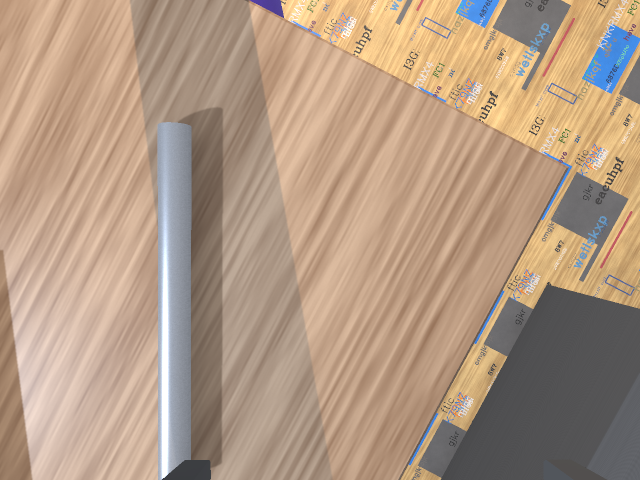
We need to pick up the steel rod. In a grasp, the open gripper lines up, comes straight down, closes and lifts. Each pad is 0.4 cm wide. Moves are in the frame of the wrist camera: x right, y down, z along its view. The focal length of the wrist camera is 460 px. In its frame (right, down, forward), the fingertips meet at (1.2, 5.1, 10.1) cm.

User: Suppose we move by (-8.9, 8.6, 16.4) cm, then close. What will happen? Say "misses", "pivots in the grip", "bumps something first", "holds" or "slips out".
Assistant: pivots in the grip

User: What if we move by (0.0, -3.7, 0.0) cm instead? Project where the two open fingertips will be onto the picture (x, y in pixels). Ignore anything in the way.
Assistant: (210, 304) and (543, 302)

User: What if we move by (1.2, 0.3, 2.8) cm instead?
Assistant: (277, 429) and (538, 429)

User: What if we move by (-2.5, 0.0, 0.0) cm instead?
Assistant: (97, 470) and (428, 469)

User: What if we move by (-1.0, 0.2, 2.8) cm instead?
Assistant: (198, 427) and (458, 427)

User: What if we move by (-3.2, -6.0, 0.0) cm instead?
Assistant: (66, 198) and (396, 194)
